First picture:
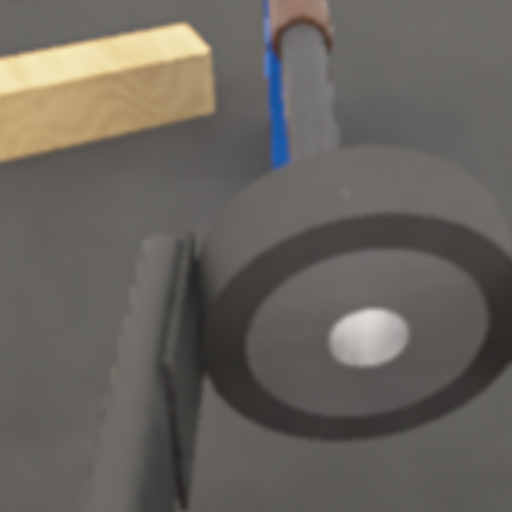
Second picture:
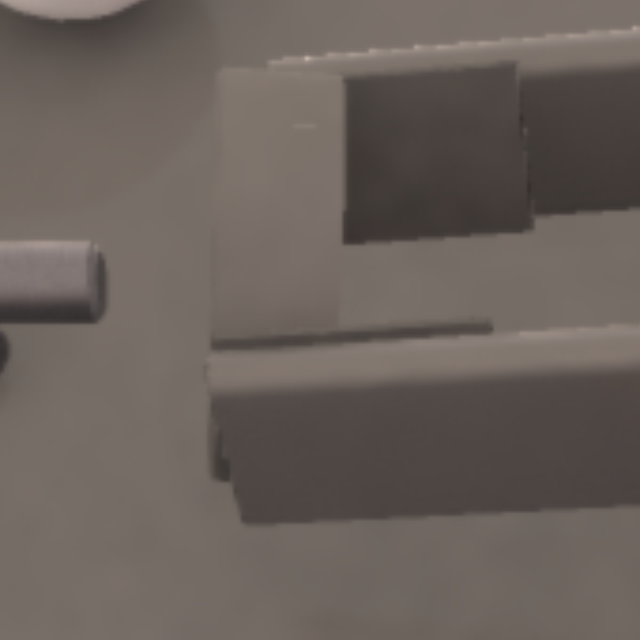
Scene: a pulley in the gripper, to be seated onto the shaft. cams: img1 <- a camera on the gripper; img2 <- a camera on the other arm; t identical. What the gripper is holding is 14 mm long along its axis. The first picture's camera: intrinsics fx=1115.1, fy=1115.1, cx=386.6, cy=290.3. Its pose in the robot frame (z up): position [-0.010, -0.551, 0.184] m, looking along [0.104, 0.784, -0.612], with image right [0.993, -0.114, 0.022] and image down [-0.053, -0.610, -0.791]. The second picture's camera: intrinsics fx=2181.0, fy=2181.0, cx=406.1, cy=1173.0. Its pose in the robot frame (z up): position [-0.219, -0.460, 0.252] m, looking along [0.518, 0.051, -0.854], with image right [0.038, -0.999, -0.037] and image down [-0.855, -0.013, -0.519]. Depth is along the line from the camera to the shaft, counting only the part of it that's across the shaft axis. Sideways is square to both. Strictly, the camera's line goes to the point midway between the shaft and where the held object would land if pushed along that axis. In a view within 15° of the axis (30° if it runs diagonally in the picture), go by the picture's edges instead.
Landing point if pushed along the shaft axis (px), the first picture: (345, 219)
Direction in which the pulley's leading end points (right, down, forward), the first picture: [-0.17, -0.70, 0.69]
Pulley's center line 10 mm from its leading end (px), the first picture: (364, 317)
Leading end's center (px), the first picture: (353, 266)
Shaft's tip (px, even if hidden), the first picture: (322, 208)
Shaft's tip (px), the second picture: (102, 283)
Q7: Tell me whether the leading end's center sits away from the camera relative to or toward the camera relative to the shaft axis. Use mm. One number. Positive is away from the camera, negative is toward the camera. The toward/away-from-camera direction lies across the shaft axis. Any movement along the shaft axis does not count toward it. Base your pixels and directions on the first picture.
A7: 3
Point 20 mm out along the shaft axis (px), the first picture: (332, 289)
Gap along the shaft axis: 12 mm
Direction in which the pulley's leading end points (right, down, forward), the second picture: [-1.00, -0.03, -0.09]
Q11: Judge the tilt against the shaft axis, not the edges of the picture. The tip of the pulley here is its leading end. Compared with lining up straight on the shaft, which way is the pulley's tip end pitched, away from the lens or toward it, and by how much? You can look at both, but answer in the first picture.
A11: Toward the lens, 8°
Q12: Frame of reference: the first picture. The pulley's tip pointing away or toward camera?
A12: toward
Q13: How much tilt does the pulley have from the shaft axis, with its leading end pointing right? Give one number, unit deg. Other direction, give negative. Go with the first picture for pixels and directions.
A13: -3
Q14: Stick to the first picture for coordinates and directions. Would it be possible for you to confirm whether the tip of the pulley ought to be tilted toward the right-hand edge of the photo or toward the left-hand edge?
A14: It ought to be tilted toward the right-hand edge.
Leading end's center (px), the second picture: (211, 279)
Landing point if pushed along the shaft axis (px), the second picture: (108, 280)
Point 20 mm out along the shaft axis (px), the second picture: (274, 281)
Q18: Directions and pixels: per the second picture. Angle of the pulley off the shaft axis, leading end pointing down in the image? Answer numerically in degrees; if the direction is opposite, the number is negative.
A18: -4
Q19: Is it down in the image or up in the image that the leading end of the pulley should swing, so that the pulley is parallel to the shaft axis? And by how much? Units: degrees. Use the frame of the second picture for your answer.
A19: Down, 4°
